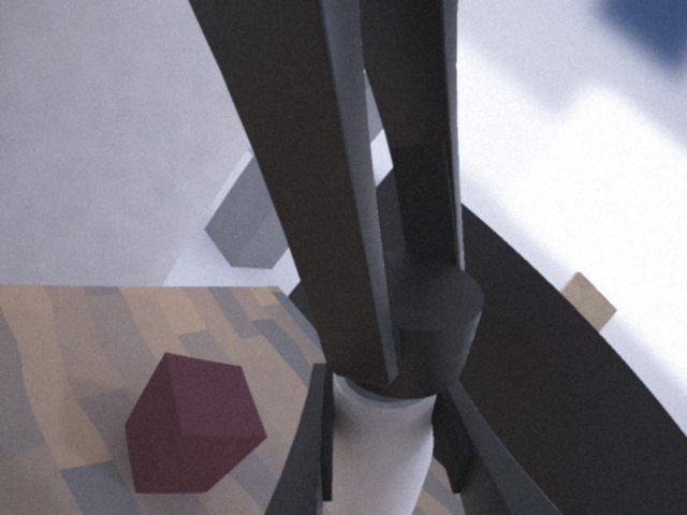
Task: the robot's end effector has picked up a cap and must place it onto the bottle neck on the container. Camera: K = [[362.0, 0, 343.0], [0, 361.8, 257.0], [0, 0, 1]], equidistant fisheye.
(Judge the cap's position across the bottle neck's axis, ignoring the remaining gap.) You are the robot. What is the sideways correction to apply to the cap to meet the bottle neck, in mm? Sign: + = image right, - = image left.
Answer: -2 mm

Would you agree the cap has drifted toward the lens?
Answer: No

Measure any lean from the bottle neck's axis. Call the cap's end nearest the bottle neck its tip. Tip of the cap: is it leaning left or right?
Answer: Left.

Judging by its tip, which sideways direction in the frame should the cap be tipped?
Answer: Right
